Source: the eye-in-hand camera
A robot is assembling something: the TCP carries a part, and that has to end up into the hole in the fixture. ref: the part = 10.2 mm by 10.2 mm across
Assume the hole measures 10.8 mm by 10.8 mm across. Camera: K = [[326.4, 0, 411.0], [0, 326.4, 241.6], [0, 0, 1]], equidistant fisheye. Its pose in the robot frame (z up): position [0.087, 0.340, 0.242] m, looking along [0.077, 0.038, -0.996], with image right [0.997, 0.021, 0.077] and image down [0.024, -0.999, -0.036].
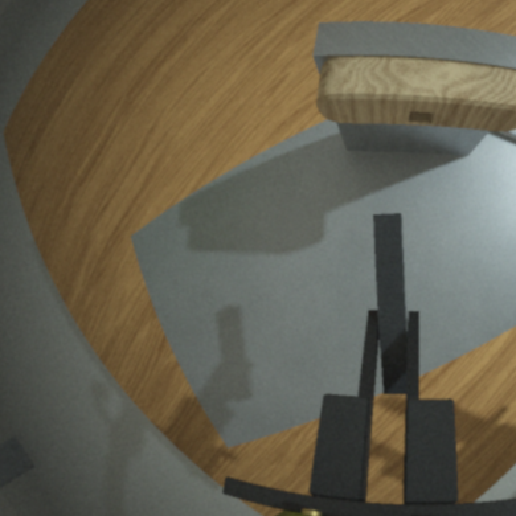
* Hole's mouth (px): (421, 117)
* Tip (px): (388, 215)
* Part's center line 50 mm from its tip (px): (394, 343)
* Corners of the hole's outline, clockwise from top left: (409, 111), (435, 113), (432, 122), (407, 121)
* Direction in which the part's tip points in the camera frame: [-0.05, -1.00, 0.03]
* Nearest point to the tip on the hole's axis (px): (419, 218)
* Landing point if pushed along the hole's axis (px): (391, 109)
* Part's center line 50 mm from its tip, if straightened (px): (385, 344)

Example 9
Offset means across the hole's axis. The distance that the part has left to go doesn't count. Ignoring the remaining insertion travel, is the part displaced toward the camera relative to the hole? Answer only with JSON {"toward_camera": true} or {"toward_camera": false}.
{"toward_camera": true}

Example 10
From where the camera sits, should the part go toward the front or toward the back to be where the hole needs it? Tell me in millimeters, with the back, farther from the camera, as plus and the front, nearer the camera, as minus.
+7.8 mm

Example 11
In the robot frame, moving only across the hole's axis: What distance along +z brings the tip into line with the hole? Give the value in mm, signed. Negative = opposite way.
-7.1

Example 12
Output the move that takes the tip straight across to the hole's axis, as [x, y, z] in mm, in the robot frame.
[12.9, 0.0, -7.1]

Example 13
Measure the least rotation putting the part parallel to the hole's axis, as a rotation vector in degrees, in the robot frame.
[0, 0, -4]

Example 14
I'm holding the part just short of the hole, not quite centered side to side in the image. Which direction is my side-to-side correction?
Rightward.

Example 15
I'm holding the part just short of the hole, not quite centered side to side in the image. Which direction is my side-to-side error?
Leftward.

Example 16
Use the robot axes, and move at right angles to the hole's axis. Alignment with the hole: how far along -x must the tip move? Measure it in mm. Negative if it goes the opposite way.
-12.9

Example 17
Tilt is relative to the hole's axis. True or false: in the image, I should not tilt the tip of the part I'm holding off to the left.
True

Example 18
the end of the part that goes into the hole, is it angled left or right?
left

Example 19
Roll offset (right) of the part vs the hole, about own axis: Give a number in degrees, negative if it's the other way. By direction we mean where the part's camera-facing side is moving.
-5

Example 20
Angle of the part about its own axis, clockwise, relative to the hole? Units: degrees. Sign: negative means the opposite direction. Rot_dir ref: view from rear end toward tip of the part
-5

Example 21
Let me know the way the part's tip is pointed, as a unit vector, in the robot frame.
[-0.07, 1.00, 0.00]
